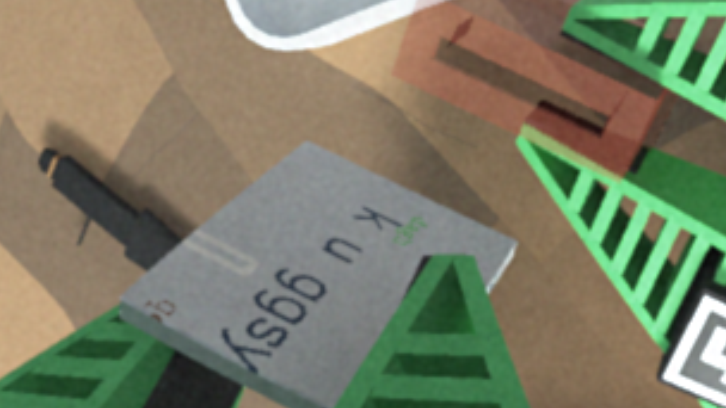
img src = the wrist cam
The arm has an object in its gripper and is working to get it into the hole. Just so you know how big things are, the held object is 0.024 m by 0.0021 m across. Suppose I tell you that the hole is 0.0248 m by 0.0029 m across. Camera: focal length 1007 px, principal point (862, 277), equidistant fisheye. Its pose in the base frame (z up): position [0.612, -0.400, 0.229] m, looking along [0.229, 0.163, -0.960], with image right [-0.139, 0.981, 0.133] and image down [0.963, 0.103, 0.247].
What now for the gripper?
It's lined up and straight, so push it straight in.

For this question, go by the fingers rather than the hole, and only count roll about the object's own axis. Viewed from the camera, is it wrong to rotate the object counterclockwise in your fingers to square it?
No

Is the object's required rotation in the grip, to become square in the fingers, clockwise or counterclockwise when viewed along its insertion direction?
Counterclockwise

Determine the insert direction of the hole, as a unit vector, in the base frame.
[-0.24, 0.10, -0.96]

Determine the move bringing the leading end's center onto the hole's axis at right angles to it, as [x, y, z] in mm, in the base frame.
[-0.1, -0.1, 0.0]

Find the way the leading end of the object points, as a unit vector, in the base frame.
[-0.25, 0.09, -0.96]
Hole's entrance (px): (519, 86)
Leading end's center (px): (407, 198)
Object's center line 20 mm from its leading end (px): (316, 297)
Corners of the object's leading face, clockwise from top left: (307, 139), (518, 240), (511, 257), (303, 157)
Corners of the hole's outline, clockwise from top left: (440, 37), (608, 117), (599, 136), (433, 57)
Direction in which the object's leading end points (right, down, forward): [0.00, -0.47, 0.88]
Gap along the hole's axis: 36 mm
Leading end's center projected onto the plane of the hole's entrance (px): (519, 87)
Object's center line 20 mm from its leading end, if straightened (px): (314, 296)
